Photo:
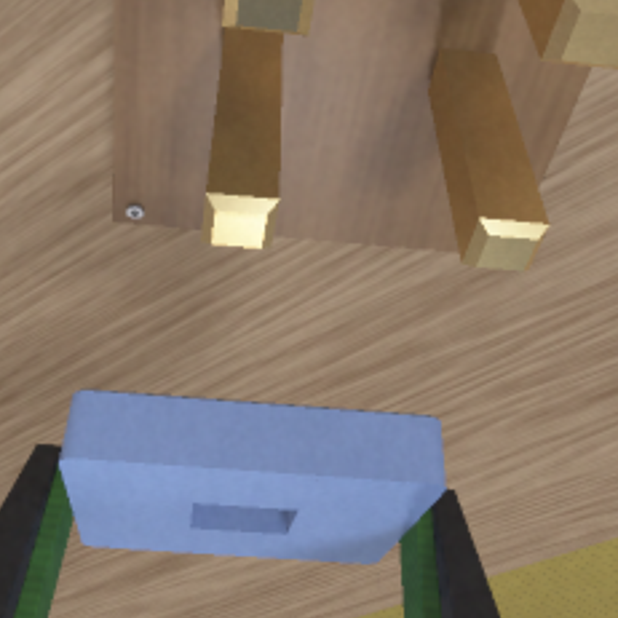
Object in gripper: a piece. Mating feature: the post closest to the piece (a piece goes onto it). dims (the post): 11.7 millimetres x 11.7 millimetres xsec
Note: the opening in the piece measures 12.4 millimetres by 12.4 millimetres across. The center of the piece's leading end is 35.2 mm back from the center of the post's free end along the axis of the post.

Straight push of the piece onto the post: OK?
Not yet. Tilt the piece's rear end 11° toward the camera, pivoting on its leading end. Move the piece 3.0 mm left and 2.6 mm toward the camera. Then guide it straight on.
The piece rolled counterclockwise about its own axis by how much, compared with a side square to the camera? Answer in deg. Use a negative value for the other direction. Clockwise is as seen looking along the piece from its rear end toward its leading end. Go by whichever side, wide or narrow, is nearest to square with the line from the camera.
-3
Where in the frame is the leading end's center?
(246, 457)
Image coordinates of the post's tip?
(238, 229)
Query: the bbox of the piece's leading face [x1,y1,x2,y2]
[71, 386, 444, 508]
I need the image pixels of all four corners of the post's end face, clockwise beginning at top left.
(215, 210), (266, 214), (261, 248), (211, 244)
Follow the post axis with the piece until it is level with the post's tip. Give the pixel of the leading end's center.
(256, 241)
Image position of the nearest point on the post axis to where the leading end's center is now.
(223, 445)
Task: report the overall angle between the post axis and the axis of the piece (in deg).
11°
